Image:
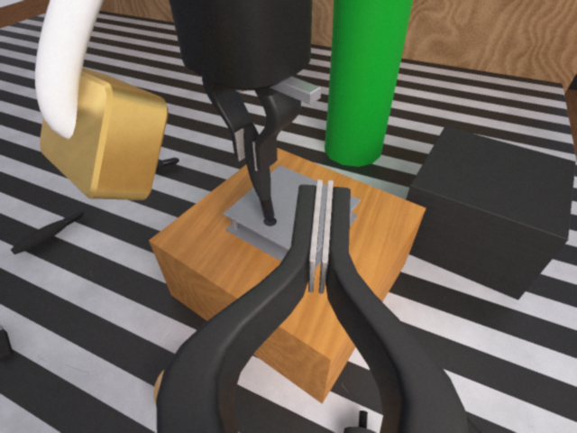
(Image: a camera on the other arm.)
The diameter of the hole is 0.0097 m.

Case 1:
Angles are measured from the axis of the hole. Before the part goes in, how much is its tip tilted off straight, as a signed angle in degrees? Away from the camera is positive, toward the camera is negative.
-8°
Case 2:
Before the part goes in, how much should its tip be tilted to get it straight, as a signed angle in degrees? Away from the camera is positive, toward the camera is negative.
+8°
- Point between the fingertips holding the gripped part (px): (256, 160)
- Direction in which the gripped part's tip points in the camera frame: [0.15, 0.78, 0.61]
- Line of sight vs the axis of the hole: 44 degrees
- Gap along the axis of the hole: 0.9 mm
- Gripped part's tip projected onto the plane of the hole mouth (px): (270, 221)
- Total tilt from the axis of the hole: 11 degrees
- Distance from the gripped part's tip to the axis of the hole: 0.2 mm
